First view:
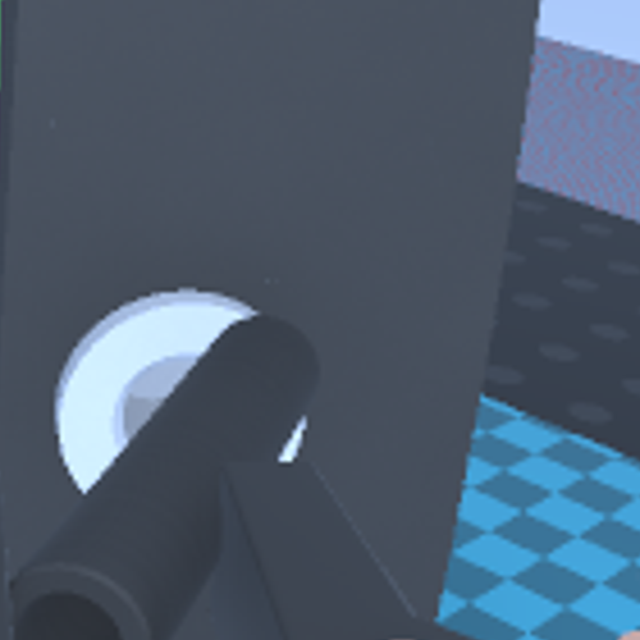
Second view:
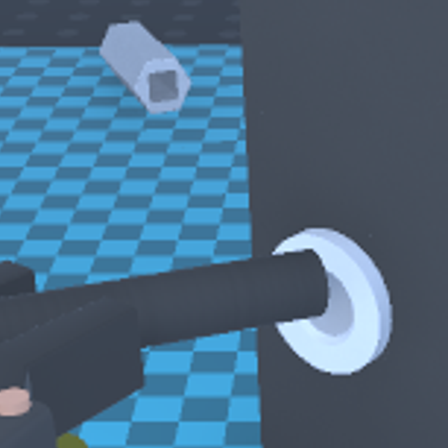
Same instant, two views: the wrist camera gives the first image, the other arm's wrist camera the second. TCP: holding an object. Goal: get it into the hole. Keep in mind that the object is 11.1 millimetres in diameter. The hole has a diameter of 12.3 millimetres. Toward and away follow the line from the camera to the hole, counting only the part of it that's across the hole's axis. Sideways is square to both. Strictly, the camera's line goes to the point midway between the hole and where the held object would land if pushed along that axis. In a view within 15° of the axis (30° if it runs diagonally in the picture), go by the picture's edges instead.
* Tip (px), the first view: [263, 371]
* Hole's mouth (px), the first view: [183, 420]
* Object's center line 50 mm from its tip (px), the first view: [105, 593]
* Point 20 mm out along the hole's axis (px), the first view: [219, 514]
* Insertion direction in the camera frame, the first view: [-0.02, -0.37, 0.93]
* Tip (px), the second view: [314, 282]
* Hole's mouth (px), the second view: [321, 305]
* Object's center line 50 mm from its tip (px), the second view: [16, 333]
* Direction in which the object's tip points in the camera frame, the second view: [0.90, -0.23, 0.38]
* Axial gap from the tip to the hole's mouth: 8 mm
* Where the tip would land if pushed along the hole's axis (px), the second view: [345, 265]
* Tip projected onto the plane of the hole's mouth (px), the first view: [245, 337]
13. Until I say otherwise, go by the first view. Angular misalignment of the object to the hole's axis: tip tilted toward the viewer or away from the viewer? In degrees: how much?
Away, 15°
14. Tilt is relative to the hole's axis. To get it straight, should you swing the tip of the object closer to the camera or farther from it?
closer
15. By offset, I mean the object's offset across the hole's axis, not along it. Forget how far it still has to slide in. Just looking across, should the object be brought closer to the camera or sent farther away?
farther away
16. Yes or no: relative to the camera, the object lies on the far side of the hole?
No
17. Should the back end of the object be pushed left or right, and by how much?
Right, 20°
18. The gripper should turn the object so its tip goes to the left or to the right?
So the tip goes to the left.
